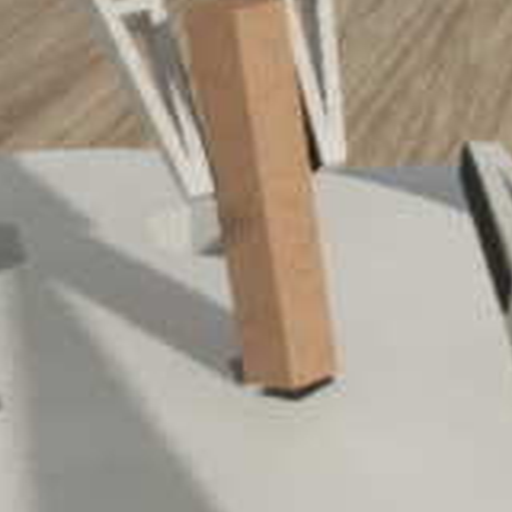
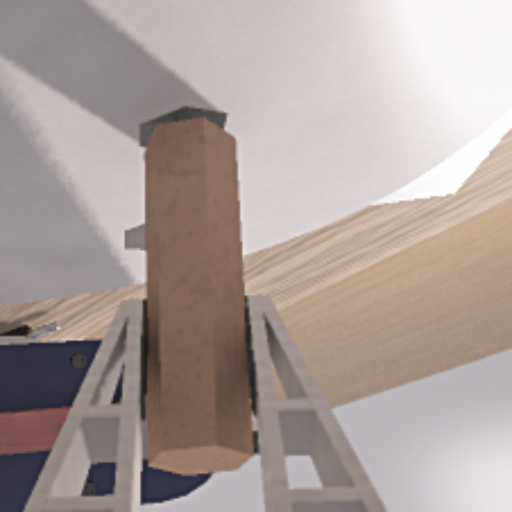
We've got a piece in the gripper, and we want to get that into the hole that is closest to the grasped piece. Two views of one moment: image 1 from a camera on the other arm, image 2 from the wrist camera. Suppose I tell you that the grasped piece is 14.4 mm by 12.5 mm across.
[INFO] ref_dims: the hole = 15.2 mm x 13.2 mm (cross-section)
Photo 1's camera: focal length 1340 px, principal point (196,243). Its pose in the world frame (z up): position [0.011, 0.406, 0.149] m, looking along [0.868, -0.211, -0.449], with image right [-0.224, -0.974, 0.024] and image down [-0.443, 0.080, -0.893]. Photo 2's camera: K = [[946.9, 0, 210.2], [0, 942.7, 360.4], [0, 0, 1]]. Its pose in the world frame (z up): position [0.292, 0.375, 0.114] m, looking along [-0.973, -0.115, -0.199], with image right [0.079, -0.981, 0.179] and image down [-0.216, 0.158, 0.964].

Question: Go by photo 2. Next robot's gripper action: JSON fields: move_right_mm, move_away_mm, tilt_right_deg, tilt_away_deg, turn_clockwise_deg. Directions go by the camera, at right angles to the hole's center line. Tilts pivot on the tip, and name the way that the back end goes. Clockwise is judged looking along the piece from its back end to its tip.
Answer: {"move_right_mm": -0.6, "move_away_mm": -1.8, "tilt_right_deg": 7, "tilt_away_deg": 11, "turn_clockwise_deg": -14}
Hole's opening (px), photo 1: (281,371)
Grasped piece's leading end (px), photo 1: (291,366)
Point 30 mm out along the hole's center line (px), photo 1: (293,171)
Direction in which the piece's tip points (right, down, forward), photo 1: [0.16, 0.93, 0.32]
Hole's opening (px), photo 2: (182,130)
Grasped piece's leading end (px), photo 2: (189,145)
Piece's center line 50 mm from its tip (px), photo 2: (200,460)
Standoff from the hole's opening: 1.8 mm
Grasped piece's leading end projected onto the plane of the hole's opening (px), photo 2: (187,134)
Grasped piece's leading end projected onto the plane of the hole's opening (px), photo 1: (290,377)
